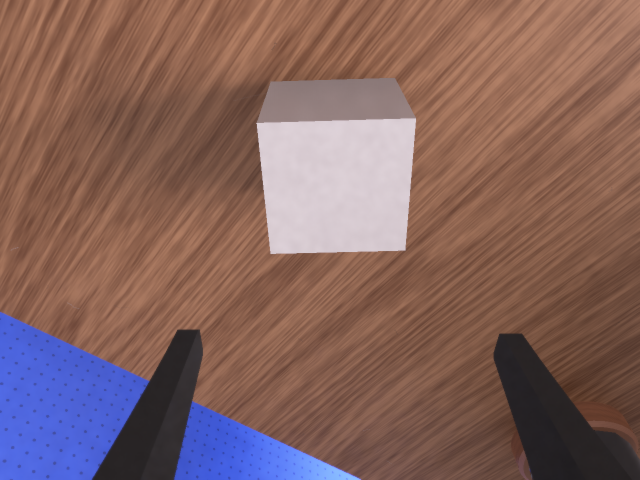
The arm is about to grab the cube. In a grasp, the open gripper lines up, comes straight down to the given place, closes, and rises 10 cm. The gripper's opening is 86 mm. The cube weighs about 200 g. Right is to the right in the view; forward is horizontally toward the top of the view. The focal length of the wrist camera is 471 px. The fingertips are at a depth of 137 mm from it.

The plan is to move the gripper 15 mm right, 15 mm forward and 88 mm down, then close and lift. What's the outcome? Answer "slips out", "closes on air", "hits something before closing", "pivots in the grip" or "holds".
hits something before closing
